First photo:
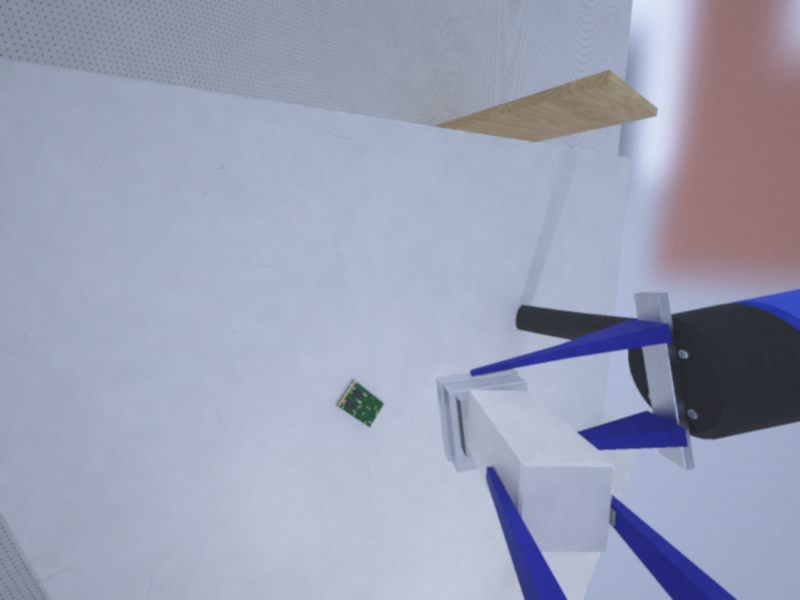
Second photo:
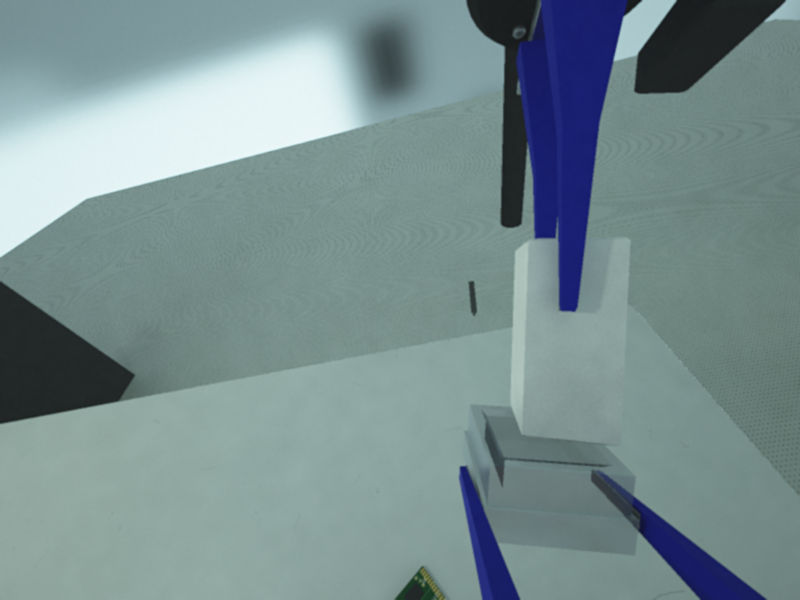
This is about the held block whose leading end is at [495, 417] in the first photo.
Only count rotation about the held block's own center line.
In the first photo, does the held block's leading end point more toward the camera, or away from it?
Away
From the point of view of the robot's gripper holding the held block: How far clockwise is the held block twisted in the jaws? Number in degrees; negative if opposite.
0
